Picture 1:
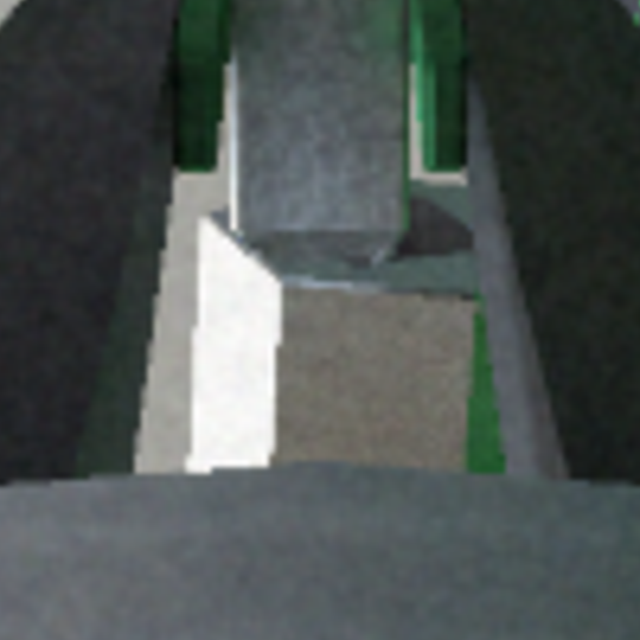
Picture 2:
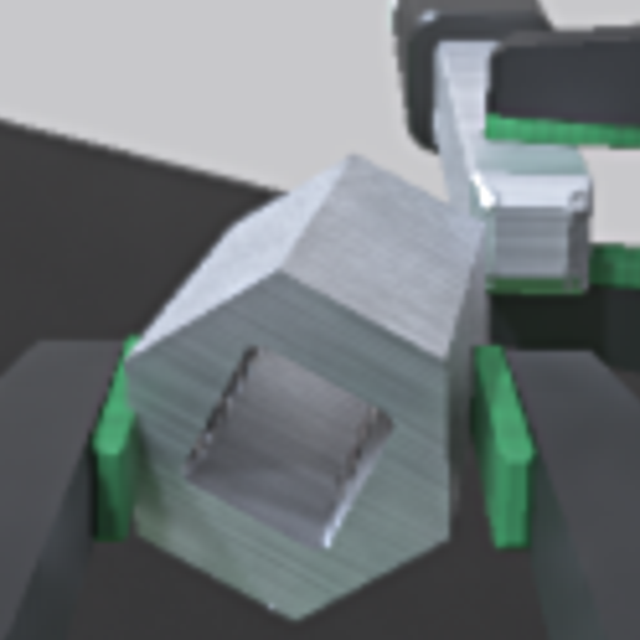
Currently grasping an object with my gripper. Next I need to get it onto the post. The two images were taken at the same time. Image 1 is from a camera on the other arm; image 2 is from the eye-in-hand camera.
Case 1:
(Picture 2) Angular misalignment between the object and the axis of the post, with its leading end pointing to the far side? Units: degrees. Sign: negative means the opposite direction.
5

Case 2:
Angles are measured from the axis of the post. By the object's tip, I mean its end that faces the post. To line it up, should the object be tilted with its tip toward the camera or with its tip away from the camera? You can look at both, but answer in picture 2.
Tilt it 5° with its tip toward the camera.

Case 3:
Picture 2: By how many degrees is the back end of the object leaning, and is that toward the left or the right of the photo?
7°, toward the left.

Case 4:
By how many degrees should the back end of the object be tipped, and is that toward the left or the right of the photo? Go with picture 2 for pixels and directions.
7°, toward the right.

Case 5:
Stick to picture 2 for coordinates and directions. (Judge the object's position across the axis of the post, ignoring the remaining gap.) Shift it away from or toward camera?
Toward

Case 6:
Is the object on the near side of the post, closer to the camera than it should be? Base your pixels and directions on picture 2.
No

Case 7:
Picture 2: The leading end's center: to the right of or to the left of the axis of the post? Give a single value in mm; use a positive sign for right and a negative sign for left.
-13.4

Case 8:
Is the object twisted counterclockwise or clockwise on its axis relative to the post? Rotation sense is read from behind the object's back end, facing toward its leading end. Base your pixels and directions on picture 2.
Clockwise

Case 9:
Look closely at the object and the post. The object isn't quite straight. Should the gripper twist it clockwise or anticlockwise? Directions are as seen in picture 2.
anticlockwise
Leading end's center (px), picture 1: (386, 228)
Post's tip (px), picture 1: (320, 248)
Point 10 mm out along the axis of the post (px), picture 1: (320, 427)
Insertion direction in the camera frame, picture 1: [0.00, -0.99, -0.10]
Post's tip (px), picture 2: (531, 241)
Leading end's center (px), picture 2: (361, 294)
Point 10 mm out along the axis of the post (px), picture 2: (544, 282)
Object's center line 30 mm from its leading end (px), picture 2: (302, 417)
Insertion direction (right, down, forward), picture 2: [0.02, -0.33, 0.94]
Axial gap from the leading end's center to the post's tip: 1.7 mm
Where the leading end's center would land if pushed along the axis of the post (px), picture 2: (360, 287)
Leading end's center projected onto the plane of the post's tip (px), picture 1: (386, 199)
